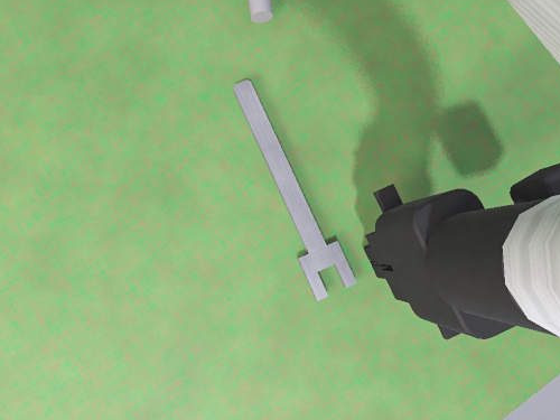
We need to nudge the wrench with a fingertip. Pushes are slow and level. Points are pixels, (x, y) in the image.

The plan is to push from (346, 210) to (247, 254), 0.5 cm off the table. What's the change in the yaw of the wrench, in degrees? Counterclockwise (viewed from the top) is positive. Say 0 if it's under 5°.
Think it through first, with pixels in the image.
In the image, it goes mostly left.
The center of mass is at (291, 194).
The push's line passes below the center of mass.
Pushing left, below the center of mass, turns it clockwise.
Answer: -37
